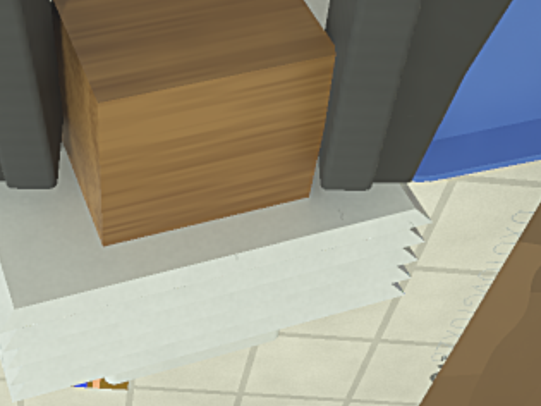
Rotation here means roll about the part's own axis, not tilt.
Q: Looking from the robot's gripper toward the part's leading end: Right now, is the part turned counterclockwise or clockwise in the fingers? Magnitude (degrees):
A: Counterclockwise, 20.0°

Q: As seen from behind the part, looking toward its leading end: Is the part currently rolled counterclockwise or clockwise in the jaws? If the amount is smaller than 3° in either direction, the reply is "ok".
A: Counterclockwise

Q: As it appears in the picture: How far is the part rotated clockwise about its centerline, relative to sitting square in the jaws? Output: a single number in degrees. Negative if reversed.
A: -20.0

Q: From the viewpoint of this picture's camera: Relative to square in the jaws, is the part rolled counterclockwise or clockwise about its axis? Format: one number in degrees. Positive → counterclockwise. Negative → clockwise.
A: 20.0
